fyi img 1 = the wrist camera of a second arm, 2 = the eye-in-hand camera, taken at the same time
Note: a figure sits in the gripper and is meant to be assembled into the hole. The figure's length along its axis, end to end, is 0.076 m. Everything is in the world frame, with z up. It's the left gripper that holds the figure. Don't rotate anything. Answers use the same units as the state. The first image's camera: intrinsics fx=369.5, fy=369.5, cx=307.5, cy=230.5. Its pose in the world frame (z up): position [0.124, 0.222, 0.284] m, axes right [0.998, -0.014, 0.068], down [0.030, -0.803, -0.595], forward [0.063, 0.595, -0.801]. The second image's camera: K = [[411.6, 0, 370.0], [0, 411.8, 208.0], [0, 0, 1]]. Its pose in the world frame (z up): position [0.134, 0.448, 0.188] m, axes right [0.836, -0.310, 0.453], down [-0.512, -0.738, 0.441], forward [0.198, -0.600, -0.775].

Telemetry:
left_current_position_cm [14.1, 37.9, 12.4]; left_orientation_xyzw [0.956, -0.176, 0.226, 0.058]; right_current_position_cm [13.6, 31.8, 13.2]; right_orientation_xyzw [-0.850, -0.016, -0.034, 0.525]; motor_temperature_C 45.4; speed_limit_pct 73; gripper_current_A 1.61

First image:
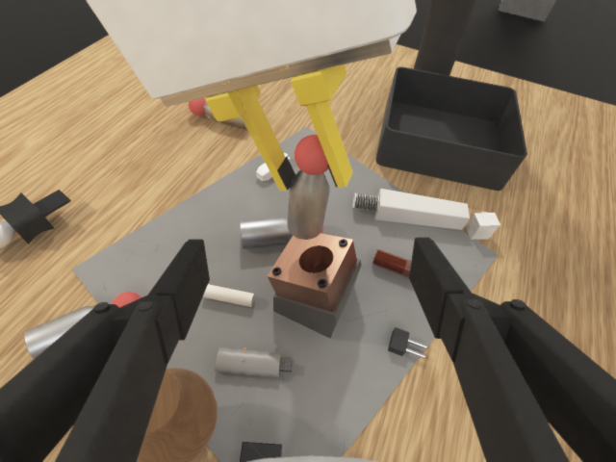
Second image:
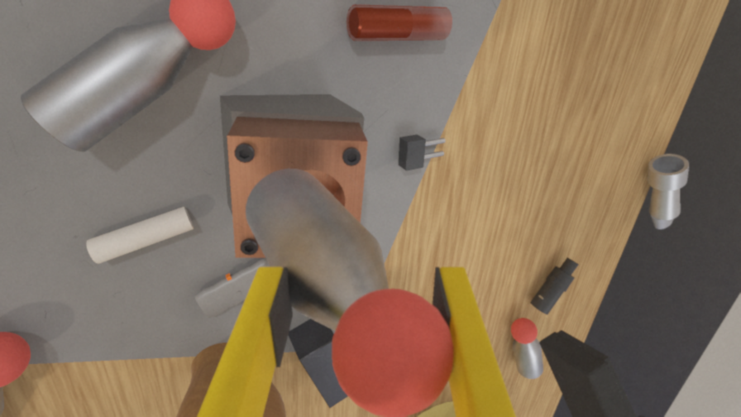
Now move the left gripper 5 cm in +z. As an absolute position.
[14.1, 37.9, 17.4]
